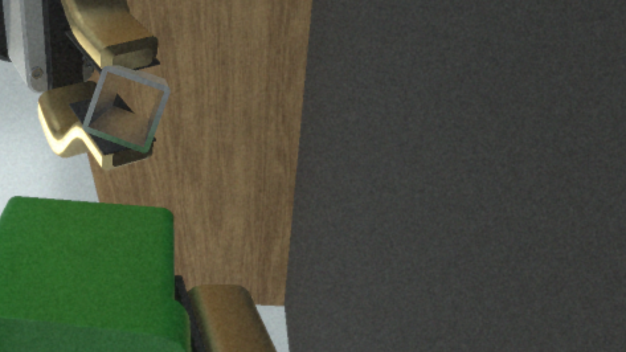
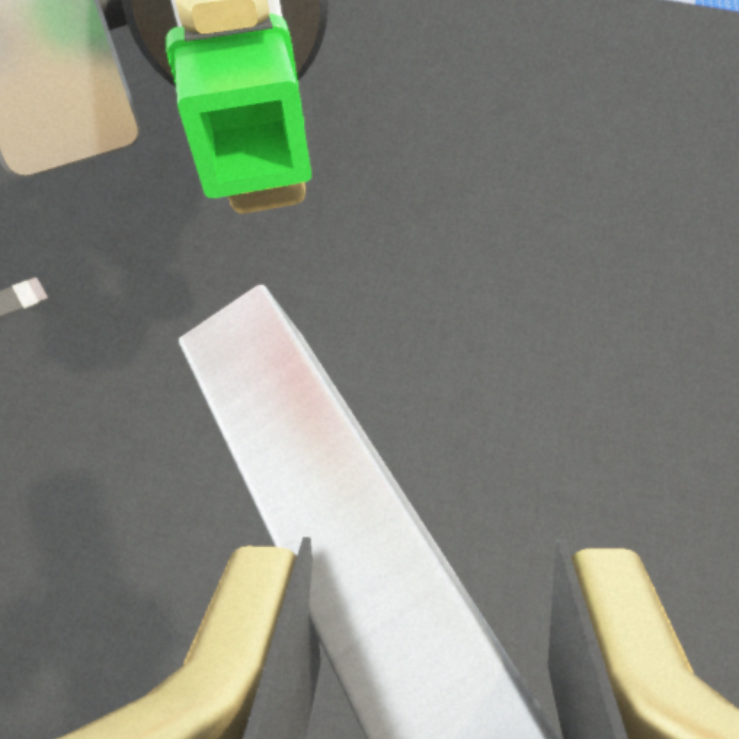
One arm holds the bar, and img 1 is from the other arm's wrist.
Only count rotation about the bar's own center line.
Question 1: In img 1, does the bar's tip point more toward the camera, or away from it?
toward
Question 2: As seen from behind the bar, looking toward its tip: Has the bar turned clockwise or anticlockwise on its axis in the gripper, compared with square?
anticlockwise
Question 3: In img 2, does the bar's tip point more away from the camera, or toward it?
away
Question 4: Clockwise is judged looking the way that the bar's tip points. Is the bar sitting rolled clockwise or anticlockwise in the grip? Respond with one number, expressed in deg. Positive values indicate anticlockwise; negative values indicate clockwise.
17
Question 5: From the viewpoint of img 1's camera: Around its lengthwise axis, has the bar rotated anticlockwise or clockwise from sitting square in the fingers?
clockwise
